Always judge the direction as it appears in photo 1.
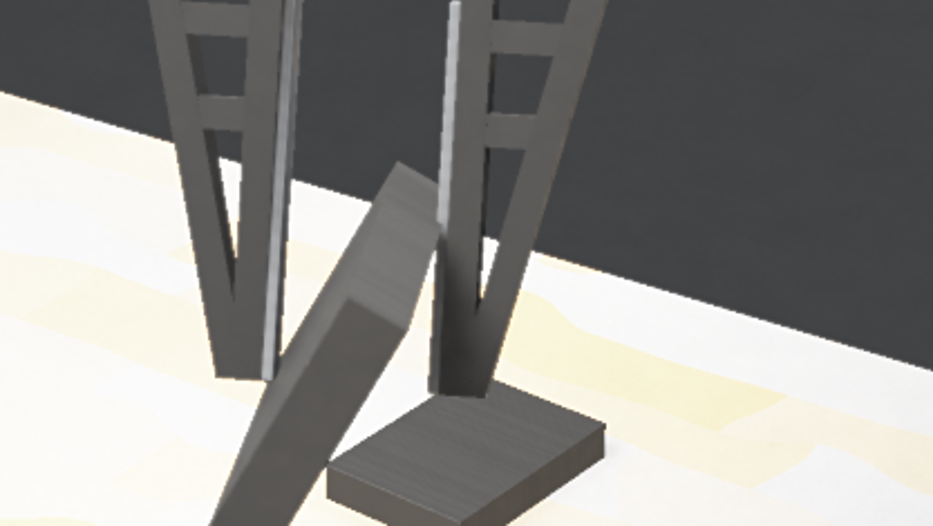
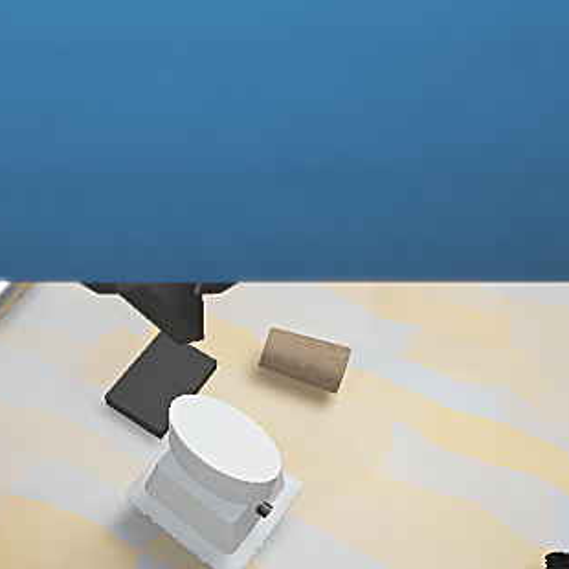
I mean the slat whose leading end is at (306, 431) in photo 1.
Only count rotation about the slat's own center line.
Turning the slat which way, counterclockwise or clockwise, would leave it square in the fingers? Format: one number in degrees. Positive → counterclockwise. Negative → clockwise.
28
